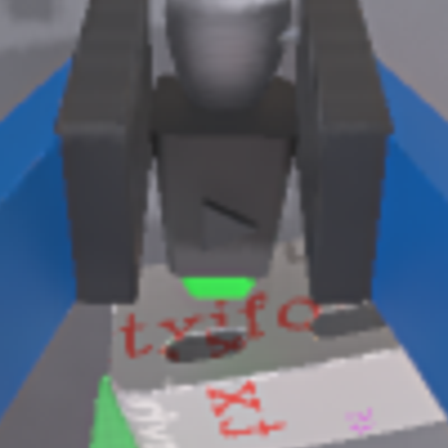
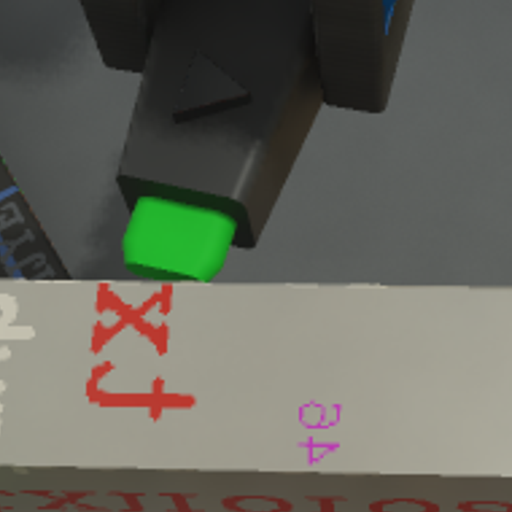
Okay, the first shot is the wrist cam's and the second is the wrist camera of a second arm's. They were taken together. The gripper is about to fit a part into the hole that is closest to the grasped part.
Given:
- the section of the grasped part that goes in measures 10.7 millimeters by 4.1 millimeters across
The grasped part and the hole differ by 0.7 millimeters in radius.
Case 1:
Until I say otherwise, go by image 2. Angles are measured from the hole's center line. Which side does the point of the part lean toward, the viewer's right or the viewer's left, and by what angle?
The viewer's left, 13.3°
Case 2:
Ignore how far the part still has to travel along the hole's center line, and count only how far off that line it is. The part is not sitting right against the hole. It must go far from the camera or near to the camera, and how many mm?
Near to the camera, by 3.7 mm.
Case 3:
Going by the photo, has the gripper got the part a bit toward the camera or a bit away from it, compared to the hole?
A bit away from the camera, 3.7 mm.
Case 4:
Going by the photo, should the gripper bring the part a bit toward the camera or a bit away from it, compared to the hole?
A bit toward the camera, 3.7 mm.
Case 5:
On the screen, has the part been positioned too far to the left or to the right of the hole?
It has been positioned too far to the right.
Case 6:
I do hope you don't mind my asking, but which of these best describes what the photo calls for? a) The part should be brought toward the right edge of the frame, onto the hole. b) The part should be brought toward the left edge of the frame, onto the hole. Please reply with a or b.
b
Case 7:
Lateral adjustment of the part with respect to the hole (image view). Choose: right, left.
Left
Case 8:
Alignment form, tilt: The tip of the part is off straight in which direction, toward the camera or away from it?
The tip is off straight by 2.8° away from the camera.
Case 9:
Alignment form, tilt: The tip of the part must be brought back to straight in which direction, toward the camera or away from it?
The tip must be brought back 2.8° toward the camera.
